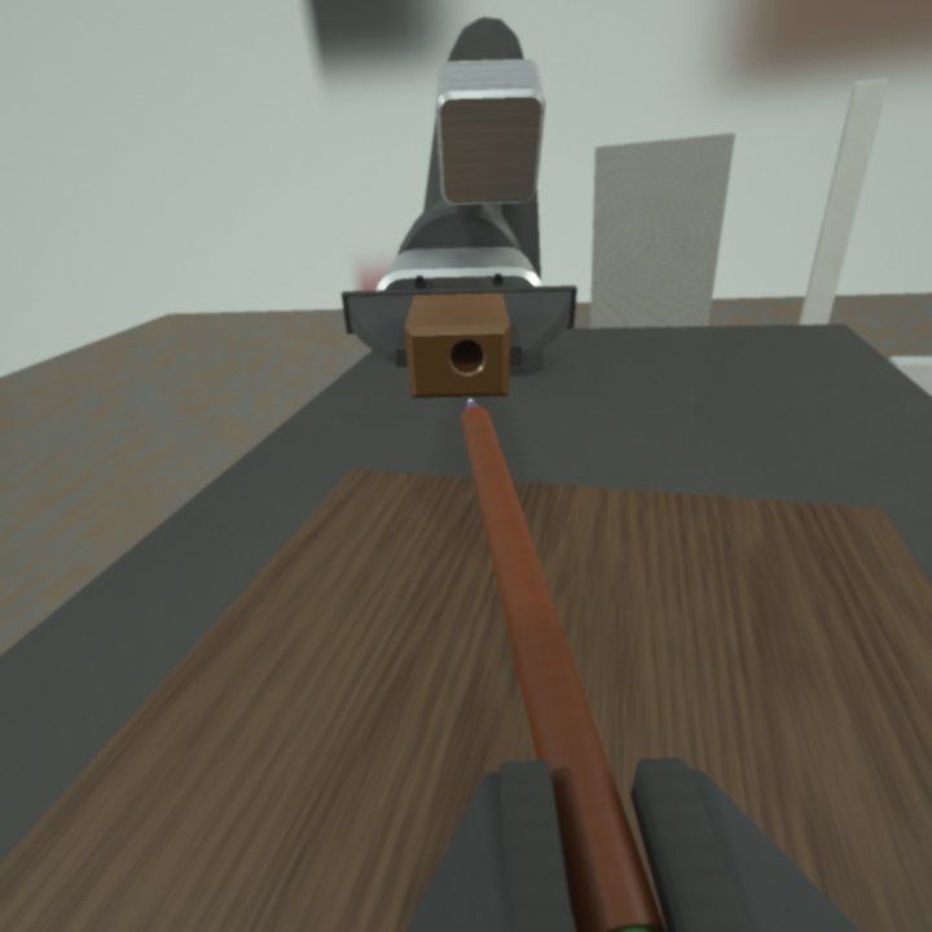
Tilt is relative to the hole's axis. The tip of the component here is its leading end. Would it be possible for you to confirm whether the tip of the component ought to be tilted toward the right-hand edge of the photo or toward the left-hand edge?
It ought to be tilted toward the right-hand edge.
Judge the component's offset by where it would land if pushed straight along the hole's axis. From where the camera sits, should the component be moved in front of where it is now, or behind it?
in front
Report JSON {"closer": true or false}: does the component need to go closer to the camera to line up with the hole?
{"closer": true}
